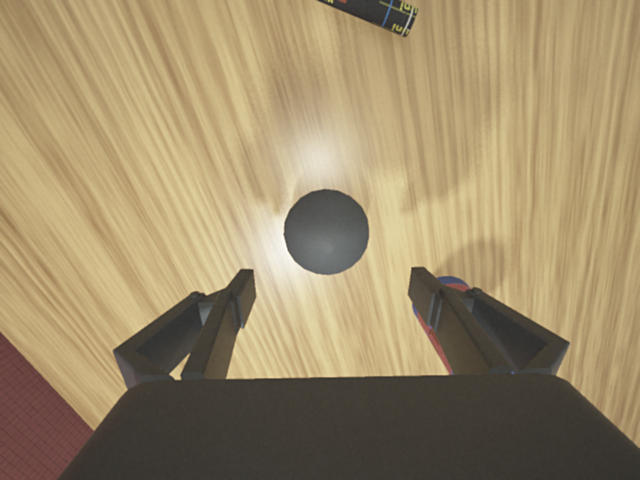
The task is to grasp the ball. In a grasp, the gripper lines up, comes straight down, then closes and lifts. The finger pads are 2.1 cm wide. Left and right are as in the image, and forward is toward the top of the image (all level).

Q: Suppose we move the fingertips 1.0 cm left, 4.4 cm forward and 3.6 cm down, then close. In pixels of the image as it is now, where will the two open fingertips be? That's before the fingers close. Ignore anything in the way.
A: (246, 204) and (385, 202)

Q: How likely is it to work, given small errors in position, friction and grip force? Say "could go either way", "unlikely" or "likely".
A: could go either way

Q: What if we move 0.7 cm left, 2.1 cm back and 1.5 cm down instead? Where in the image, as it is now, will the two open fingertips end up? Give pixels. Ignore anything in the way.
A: (252, 297) and (388, 295)

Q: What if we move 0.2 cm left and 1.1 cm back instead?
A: (253, 296) and (403, 294)
